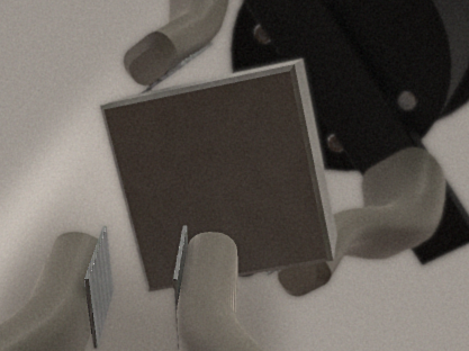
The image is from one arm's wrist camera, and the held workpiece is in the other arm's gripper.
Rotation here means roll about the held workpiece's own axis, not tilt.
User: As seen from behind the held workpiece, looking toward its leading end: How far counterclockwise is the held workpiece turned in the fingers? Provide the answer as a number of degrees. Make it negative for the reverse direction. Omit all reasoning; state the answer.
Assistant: 23
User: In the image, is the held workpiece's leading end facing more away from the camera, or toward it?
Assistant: toward
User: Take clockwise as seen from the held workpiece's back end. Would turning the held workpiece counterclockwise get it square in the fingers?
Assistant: no
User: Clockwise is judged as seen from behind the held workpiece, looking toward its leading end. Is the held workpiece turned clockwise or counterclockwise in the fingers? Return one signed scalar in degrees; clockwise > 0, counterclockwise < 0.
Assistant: -23
